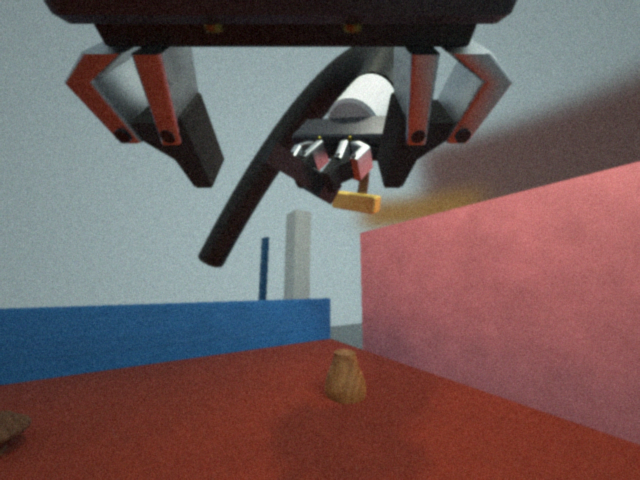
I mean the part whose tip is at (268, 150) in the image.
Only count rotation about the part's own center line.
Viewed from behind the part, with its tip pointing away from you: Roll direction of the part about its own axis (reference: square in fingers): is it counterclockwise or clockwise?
counterclockwise
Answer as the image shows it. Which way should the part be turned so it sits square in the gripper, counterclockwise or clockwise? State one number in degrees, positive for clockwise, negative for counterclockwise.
-19
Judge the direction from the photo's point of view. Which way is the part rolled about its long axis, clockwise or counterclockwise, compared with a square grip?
clockwise
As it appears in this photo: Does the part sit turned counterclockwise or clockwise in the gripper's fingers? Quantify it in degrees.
19° clockwise
